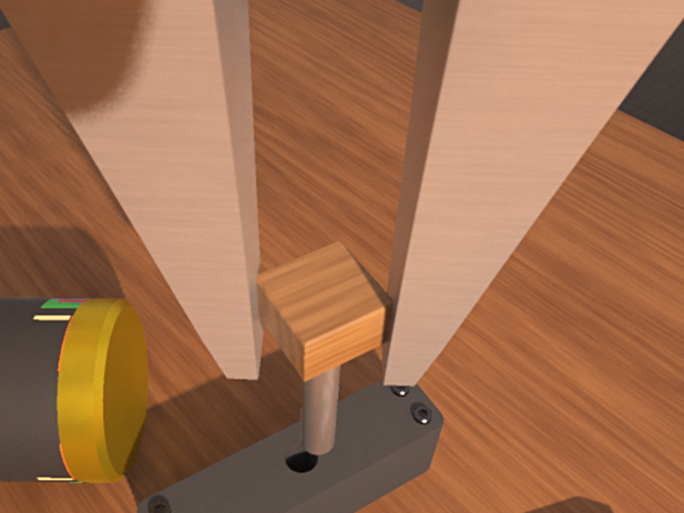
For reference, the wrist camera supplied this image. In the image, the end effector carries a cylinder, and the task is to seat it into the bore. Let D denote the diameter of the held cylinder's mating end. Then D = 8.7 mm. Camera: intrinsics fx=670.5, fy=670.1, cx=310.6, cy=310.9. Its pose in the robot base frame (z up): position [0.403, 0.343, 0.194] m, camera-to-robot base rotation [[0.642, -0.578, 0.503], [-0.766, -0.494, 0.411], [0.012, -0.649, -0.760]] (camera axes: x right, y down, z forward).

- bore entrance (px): (301, 457)
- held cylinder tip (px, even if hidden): (317, 441)
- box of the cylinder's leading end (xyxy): [304, 430, 331, 453]
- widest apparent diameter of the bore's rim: 34 px
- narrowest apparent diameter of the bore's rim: 30 px
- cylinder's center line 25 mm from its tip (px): (319, 387)
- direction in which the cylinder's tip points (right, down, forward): [-0.01, 0.65, 0.76]
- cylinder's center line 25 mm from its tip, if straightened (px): (319, 387)
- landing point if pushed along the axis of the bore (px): (317, 462)
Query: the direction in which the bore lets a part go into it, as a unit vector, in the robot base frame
[0.00, 0.00, -1.00]
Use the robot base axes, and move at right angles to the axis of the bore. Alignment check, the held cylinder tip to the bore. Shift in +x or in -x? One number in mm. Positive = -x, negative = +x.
2
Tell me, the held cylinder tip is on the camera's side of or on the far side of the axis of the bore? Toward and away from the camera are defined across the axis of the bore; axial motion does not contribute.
camera's side
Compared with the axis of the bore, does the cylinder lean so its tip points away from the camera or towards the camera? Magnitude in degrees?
0.0°
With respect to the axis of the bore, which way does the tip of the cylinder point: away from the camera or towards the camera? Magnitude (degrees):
0.0°
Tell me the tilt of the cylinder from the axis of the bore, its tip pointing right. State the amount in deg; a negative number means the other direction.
0.0
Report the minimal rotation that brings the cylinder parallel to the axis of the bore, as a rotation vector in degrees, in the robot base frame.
[0, 0, 0]
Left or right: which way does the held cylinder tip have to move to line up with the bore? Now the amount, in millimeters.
4 mm left
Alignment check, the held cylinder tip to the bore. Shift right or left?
left
